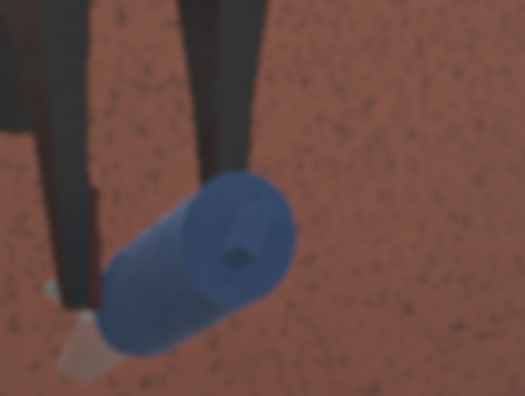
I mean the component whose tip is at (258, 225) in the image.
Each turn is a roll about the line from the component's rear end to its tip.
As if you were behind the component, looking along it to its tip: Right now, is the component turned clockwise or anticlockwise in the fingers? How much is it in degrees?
anticlockwise, 27.4 deg
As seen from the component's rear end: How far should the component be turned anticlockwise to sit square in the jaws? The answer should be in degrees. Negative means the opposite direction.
-27.4
